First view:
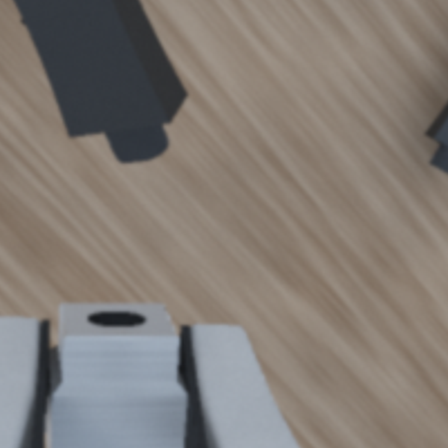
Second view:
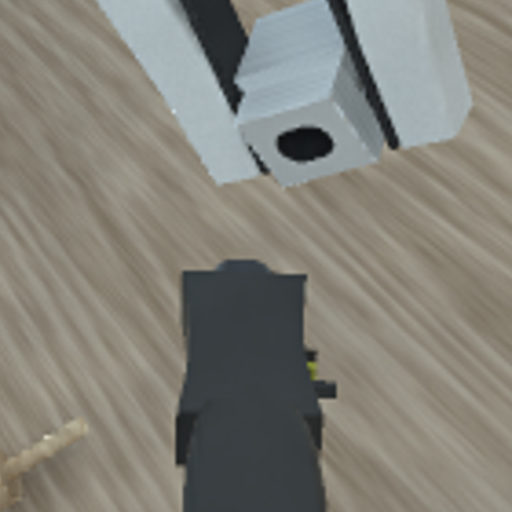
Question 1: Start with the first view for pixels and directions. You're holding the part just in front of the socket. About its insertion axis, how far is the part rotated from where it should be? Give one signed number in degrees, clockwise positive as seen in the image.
+33°
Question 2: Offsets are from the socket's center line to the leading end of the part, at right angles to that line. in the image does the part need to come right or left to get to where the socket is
left
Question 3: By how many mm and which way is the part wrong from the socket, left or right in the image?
2.8 mm right
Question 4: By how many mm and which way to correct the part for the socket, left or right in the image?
2.8 mm left
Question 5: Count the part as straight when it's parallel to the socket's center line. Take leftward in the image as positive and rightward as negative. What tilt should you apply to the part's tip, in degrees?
24°
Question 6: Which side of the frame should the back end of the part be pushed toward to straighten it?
Right
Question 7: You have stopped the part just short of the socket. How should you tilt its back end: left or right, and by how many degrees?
Right, 24°
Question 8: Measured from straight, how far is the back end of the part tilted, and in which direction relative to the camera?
17°, toward the camera
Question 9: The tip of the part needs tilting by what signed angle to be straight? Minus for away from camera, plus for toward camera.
+17°
